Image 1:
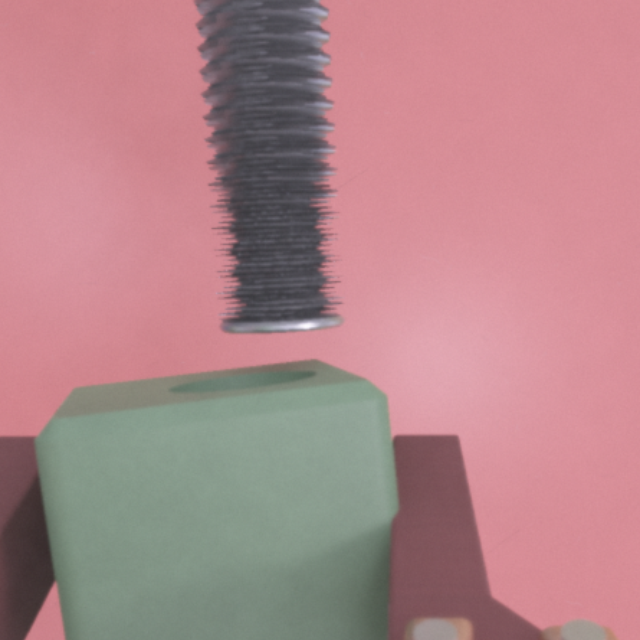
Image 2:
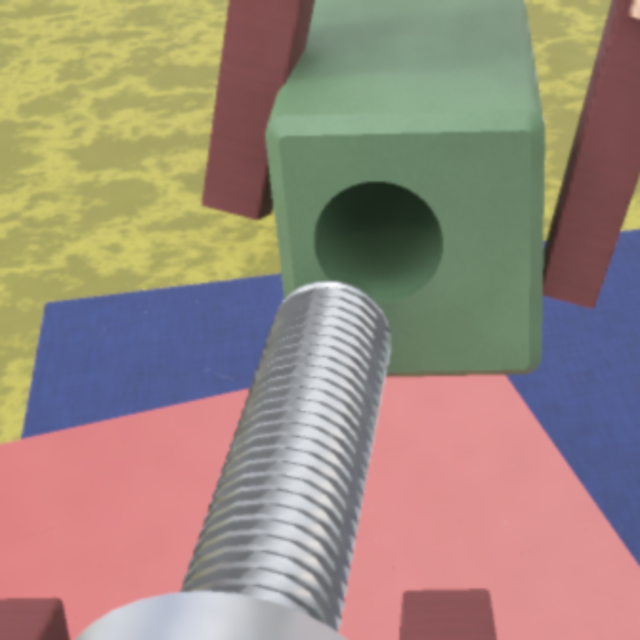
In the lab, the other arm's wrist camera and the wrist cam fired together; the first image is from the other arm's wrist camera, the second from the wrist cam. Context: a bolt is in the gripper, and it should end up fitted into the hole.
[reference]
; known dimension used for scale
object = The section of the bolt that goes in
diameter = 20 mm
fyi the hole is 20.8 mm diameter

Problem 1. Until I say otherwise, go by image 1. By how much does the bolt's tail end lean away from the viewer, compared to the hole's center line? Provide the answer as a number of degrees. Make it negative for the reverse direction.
-1

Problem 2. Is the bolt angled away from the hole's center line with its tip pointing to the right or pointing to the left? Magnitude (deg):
left, 3 degrees

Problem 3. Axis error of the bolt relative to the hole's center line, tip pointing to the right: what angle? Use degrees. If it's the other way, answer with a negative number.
-3

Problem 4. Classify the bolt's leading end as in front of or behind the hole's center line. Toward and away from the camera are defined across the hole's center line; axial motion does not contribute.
behind
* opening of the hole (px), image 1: (243, 381)
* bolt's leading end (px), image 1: (282, 328)
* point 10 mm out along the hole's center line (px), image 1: (234, 309)
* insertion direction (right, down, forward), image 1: [0.10, 0.98, 0.15]
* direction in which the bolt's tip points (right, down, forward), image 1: [0.05, 0.99, 0.17]
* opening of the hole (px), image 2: (378, 243)
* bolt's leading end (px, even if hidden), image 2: (332, 334)
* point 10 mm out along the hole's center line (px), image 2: (375, 271)
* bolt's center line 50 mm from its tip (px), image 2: (287, 505)
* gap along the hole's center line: 0.61 cm
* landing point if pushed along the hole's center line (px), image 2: (335, 316)
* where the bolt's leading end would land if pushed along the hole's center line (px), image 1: (287, 367)
